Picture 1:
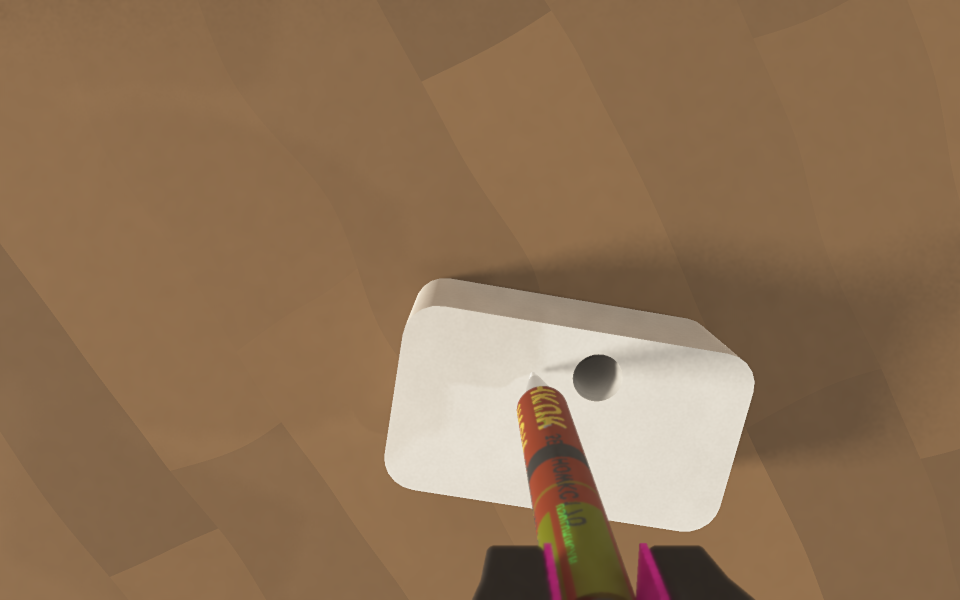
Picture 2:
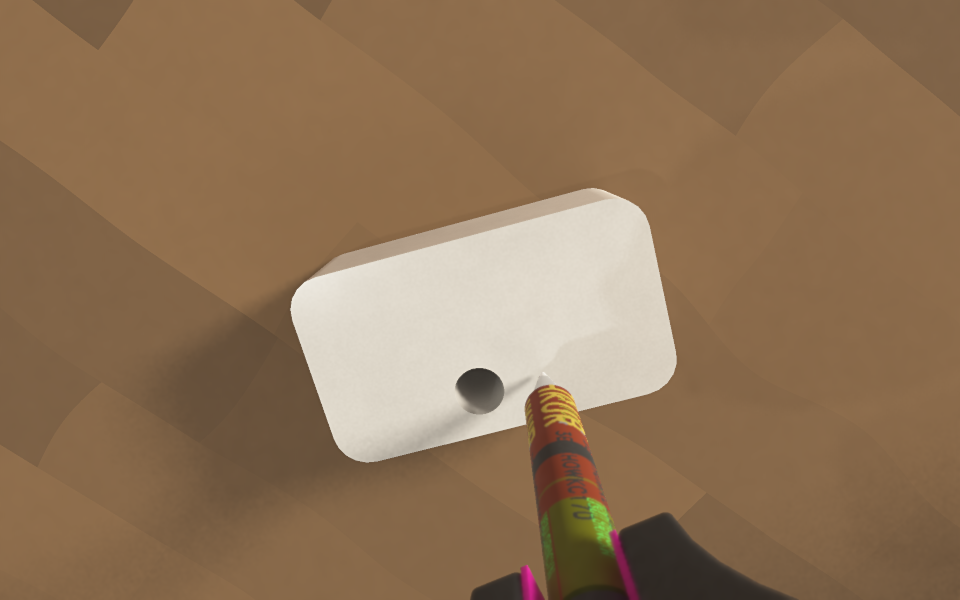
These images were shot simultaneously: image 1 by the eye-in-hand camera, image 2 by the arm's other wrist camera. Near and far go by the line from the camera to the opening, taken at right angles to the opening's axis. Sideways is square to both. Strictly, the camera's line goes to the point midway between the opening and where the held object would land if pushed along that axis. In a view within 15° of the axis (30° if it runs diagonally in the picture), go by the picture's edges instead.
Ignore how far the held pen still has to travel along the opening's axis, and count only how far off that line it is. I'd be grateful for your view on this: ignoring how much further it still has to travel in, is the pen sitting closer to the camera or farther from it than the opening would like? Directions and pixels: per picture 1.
closer

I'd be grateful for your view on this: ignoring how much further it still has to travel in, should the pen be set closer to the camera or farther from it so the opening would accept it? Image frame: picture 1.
farther

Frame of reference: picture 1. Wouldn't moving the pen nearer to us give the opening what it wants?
No

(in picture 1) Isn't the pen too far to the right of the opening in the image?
No
